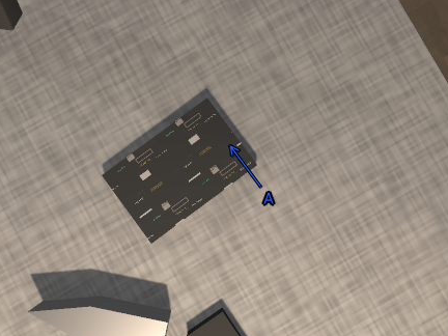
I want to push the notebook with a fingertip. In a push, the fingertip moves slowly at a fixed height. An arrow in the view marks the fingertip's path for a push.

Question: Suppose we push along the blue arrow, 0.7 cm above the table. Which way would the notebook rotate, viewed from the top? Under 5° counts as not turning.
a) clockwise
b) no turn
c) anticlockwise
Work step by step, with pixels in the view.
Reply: The push goes from (260, 186) to (230, 146).
In the view, it goes mostly up.
The center of mass is at (180, 170).
The push's line passes right of the center of mass.
Pushing up, right of the center of mass, turns it counterclockwise.
Answer: c
